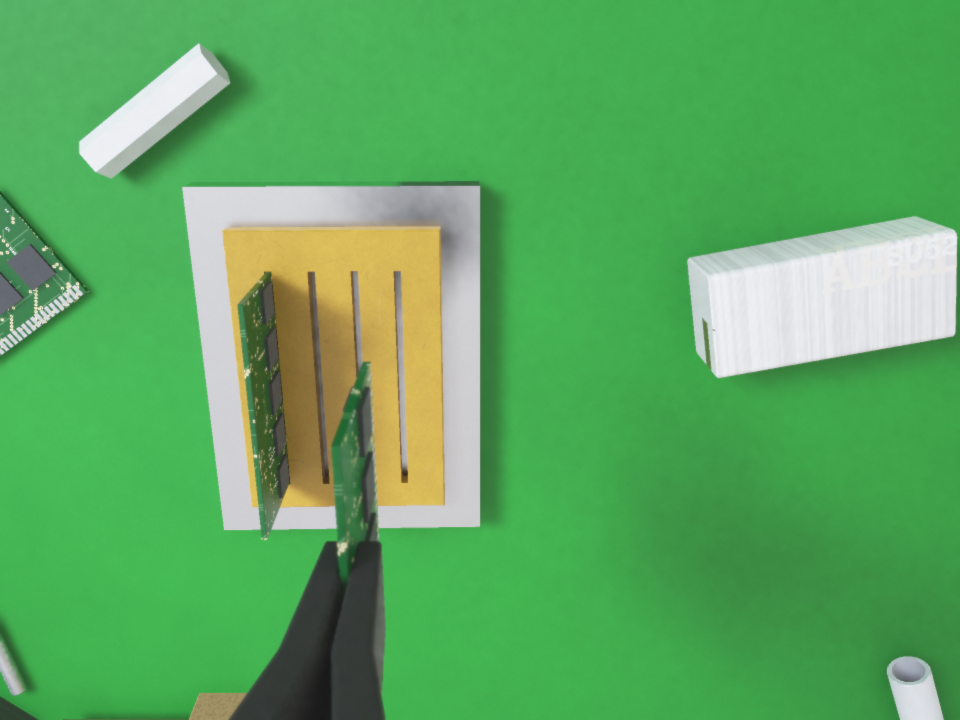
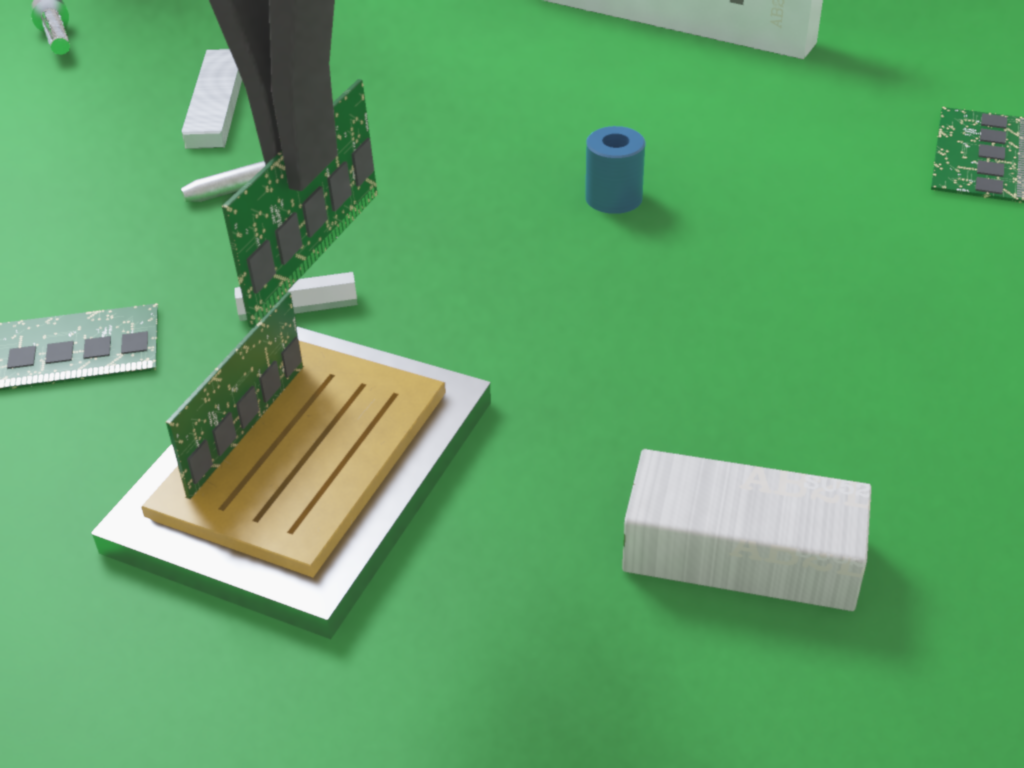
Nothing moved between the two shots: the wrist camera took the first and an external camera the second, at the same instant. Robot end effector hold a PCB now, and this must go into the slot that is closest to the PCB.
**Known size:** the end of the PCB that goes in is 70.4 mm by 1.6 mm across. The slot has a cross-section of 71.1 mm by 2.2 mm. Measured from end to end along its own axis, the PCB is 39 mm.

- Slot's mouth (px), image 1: (401, 382)
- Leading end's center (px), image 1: (374, 511)
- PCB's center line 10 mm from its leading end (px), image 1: (368, 536)
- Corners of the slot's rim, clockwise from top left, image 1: (393, 273), (401, 273), (408, 480), (401, 480)
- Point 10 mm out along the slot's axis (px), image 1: (399, 394)
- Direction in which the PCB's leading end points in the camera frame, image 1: [0.00, -0.35, 0.94]
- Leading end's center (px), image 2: (317, 257)
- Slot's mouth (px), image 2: (345, 459)
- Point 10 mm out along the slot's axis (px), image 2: (342, 437)
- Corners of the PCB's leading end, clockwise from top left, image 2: (371, 196), (375, 197), (256, 325), (251, 324)
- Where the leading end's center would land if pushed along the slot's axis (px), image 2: (346, 455)
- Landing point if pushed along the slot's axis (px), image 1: (399, 376)
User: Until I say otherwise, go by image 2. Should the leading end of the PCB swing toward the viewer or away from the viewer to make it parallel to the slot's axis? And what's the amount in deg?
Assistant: Away, 0.8°
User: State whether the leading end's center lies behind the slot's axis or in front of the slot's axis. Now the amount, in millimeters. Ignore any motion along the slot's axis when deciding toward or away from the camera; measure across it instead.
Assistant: Behind, 2 mm
